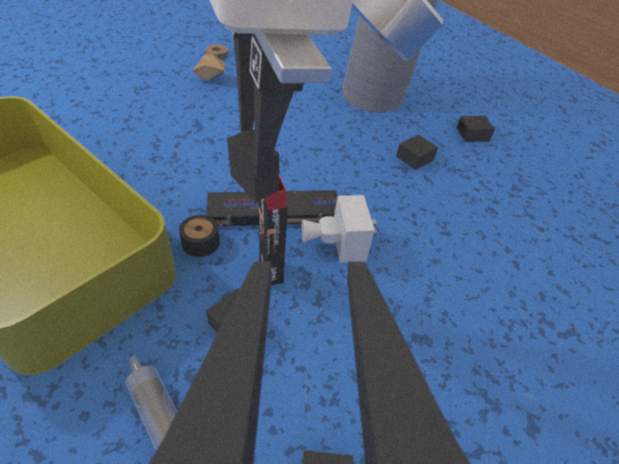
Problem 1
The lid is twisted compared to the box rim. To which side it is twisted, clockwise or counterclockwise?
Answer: Counterclockwise

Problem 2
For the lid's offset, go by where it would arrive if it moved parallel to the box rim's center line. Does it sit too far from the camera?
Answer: No.

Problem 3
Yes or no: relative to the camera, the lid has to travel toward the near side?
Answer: No

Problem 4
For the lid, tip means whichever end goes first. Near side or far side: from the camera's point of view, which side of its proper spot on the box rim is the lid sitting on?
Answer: Near side

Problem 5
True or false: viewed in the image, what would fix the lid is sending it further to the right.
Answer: True

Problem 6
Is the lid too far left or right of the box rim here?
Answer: left

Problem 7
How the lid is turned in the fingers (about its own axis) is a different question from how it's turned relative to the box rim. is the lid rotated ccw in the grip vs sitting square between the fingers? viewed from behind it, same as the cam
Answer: yes

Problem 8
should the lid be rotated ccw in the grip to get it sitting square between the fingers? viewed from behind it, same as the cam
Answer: no

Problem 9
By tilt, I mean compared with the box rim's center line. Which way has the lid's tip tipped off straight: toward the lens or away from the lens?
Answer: Away from the lens, by 5°.
